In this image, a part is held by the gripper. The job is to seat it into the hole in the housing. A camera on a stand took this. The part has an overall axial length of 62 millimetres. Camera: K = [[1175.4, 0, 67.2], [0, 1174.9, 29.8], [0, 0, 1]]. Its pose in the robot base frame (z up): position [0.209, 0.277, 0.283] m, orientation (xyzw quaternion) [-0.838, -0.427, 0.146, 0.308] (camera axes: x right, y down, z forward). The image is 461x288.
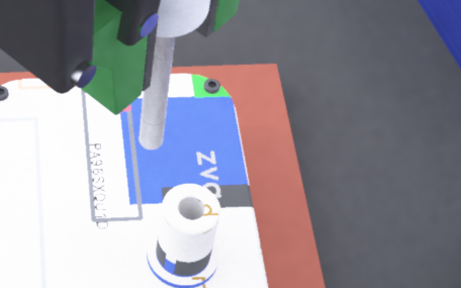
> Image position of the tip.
[151, 139]

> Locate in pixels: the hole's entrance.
[191, 207]

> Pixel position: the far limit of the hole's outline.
[193, 196]

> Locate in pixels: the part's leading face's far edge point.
[152, 129]

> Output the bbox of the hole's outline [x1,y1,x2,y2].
[178, 196, 205, 219]

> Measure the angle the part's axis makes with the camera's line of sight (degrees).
31°

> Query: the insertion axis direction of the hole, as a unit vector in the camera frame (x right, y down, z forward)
[-0.02, 0.64, 0.77]

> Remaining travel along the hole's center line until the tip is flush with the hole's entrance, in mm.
18.1 mm

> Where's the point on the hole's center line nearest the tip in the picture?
[200, 163]

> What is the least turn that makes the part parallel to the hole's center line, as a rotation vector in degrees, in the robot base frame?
[-3, -2, 0]

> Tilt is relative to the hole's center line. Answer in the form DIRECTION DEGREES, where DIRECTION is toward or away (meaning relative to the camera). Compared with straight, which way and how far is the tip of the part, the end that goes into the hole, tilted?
away 4

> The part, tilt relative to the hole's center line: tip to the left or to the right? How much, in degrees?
Right, 1°

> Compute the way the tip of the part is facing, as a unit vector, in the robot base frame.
[-0.04, 0.06, -1.00]

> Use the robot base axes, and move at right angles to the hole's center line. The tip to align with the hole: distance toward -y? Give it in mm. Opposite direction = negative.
-4.6

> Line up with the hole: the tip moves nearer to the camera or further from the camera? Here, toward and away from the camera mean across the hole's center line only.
Nearer

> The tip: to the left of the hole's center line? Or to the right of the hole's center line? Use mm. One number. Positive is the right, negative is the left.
-11.1

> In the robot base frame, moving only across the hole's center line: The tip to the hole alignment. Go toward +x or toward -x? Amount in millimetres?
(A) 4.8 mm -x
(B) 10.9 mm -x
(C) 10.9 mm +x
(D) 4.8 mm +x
C
